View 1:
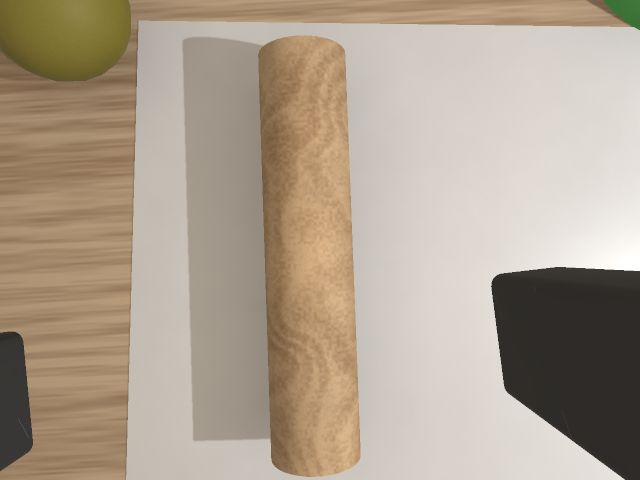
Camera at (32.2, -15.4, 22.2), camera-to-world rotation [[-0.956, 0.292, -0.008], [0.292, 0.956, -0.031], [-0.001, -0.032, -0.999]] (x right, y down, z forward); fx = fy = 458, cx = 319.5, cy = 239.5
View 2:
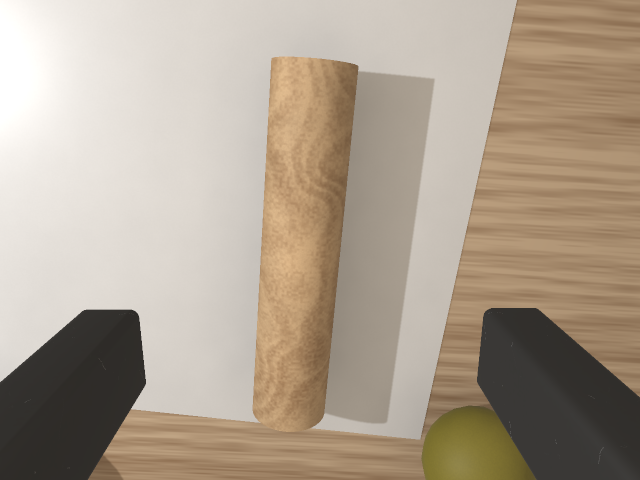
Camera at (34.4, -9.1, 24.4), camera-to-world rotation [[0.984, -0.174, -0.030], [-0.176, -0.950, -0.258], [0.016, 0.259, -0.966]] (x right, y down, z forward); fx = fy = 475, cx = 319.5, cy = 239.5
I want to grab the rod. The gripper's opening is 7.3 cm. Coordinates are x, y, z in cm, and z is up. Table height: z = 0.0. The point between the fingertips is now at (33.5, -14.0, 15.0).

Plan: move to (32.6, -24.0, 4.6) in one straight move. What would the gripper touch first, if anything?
Nothing

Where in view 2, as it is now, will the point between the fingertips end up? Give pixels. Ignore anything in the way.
(329, 433)

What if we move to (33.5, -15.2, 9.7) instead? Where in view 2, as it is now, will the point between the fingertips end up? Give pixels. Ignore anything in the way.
(318, 303)

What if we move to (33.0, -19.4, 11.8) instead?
(326, 456)
